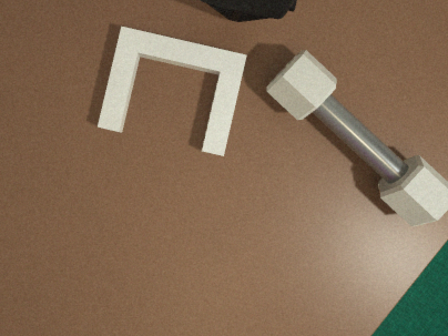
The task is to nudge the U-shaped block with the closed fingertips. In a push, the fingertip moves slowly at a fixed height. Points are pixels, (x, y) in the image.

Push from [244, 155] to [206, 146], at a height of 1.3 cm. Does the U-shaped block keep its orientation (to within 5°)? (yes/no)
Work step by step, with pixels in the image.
In the image, it goes mostly left.
The center of mass is at [175, 81].
The push's line passes below the center of mass.
Pushing left, below the center of mass, turns it clockwise.
Answer: no
